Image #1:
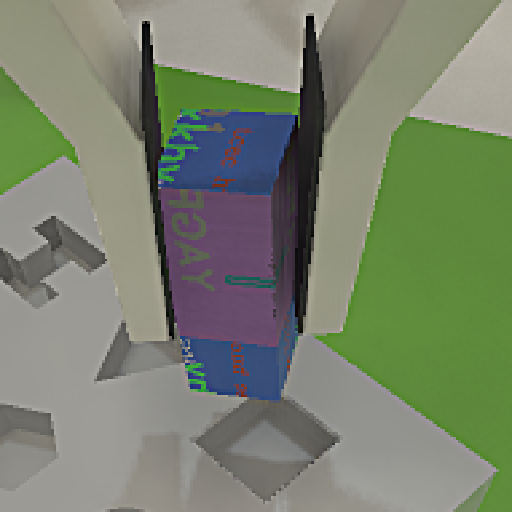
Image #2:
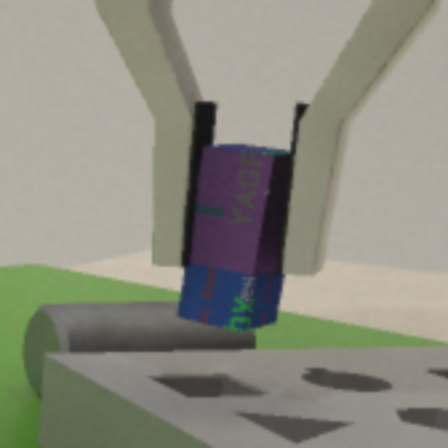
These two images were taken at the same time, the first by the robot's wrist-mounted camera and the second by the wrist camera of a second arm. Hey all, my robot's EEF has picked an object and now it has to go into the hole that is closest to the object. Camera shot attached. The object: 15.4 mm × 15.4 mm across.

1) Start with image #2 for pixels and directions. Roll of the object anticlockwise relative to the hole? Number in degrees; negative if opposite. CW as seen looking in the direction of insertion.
+32
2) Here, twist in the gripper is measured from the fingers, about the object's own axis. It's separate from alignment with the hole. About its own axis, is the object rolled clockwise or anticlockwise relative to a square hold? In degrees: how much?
16 degrees clockwise
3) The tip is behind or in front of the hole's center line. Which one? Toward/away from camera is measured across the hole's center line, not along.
In front
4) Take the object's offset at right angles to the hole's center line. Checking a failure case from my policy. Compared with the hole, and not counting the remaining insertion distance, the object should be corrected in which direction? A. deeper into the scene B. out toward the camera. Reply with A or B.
A
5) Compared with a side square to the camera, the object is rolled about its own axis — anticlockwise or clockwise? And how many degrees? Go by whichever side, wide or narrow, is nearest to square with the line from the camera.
26 degrees clockwise
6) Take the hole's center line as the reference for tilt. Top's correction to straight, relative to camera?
2° away from the camera.
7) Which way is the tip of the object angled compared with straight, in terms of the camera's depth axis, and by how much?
Away from the camera, 2°
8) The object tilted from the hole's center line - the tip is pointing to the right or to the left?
Left
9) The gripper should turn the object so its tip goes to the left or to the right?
So the tip goes to the right.
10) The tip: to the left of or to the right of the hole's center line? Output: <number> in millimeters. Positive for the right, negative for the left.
+2
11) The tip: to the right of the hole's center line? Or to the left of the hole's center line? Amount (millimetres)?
2 mm right
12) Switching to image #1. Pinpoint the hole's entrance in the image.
(265, 438)
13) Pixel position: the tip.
(245, 362)
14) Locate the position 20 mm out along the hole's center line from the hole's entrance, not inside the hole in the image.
(264, 359)
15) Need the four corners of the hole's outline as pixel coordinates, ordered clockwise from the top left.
(193, 439), (266, 381), (338, 438), (264, 500)
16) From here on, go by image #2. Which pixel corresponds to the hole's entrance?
(207, 385)
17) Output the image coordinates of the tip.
(226, 320)
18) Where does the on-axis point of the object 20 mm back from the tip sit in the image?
(243, 225)
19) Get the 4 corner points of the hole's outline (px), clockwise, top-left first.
(148, 376), (224, 374), (269, 394), (189, 396)
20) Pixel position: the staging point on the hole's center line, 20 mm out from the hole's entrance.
(219, 294)
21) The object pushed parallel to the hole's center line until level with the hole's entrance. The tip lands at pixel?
(217, 390)
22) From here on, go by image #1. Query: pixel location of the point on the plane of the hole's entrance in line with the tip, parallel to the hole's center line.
(248, 421)
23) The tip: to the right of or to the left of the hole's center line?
Left
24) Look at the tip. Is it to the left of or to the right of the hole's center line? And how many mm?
3 mm left
